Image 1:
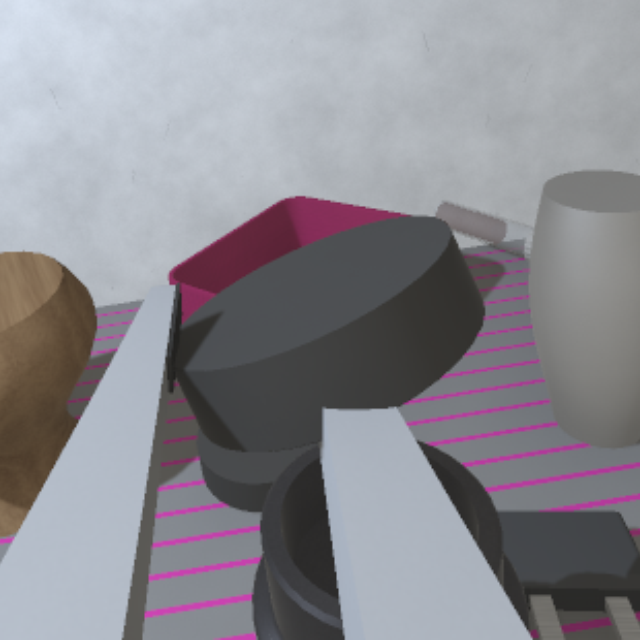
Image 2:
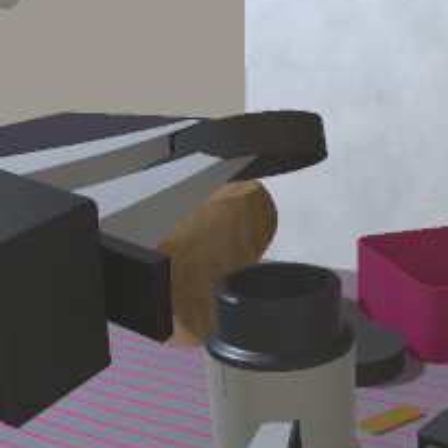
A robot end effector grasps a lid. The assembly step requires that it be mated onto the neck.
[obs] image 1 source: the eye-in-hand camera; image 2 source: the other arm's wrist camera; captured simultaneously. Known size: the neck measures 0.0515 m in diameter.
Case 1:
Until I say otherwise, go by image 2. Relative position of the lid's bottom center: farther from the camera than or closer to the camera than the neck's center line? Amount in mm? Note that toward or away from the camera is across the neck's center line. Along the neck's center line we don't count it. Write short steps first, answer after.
Image 2: bottom at (253, 167), neck at (276, 281)
Image 1: bottom at (336, 353), neck at (376, 515)
Let g be the gap along the axis, d the offset away from image 2's camera, and s the offset to the right in image 2
s ≈ -7.4 mm
In image 2 it looks 43.2 mm out along the axis: 0.94 g + 0.33 d = 43.2
In image 1 it looks -4.2 mm across the axis (right is positive): -0.66 d + 0.75 s = -4.2
Solving: g = 46.7 mm, d = -2.0 mm
So: 2.0 mm closer
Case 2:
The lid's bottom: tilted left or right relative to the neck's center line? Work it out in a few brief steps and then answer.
Bottom at (253, 167)
10 mm back along its center line: (249, 142)
If it were straight, that would be at (252, 142)
The difference has a component of 3.0 px left
At about 2.63 px/mm, that's 3.0 / 2.63 = 1.1 mm
Its back end leans asin(1.1 / 10) = 6° that way, so its bottom points right
So: Right
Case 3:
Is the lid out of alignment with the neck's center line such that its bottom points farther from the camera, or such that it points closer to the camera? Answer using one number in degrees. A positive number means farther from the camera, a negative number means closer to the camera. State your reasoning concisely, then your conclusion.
If it were straight, the lid would be seen about 79° from end-on
It's seen about 100° from end-on
Its back end leans 100 - 79 = 21° farther from the camera, so its bottom points closer to the camera
So: -21
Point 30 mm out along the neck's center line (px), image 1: (364, 401)
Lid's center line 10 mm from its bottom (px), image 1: (314, 306)
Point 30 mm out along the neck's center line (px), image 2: (274, 207)
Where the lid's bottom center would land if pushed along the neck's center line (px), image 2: (258, 283)
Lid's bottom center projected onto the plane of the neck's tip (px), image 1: (358, 541)
